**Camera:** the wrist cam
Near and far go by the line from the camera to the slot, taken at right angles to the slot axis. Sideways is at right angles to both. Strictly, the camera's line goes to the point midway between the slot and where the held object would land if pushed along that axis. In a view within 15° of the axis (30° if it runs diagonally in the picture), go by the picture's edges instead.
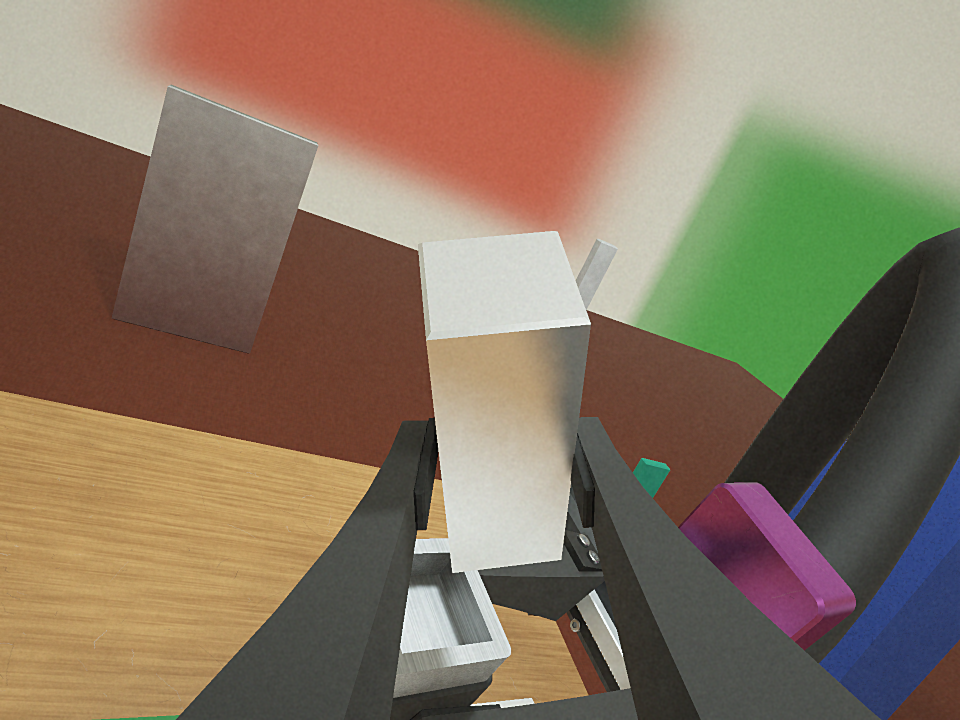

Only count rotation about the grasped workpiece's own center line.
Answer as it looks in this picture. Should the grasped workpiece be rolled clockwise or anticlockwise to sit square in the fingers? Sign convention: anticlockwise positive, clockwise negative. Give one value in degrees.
-6.4

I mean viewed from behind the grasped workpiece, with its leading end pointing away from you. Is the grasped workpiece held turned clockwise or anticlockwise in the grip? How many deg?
Anticlockwise, 6.4°

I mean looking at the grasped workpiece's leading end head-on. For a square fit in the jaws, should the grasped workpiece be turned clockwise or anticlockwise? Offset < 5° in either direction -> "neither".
Anticlockwise
